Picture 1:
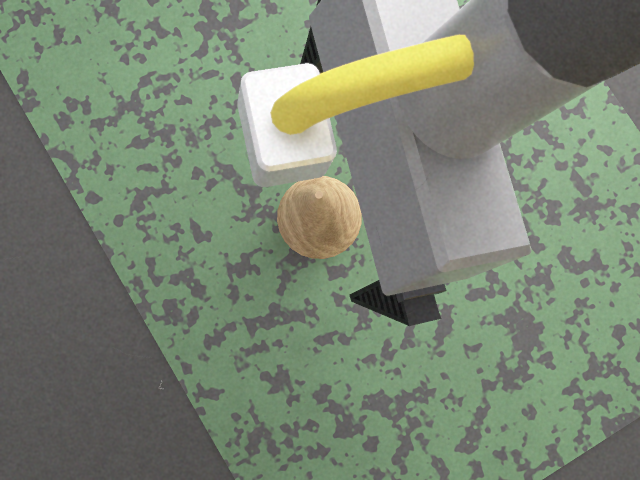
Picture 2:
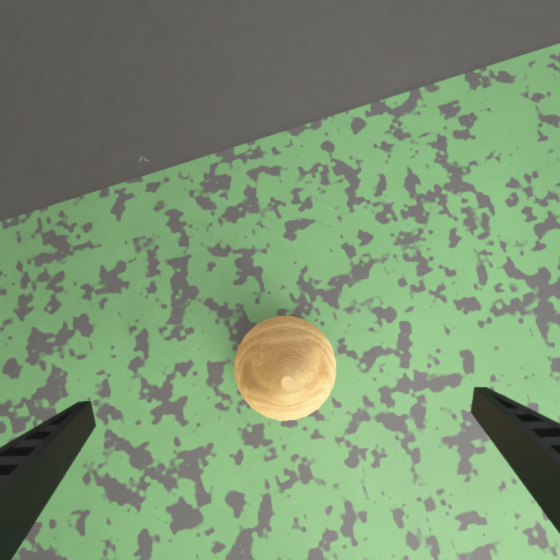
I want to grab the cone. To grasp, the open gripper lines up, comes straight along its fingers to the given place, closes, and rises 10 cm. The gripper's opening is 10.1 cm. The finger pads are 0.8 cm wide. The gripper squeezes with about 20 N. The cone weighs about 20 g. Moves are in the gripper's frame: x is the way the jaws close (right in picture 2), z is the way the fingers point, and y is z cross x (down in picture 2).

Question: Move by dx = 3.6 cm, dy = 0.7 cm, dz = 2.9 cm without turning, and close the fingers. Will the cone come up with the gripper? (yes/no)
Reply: yes

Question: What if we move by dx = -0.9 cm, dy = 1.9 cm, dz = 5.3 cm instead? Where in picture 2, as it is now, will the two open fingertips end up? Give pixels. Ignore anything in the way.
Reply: (140, 374) and (379, 365)
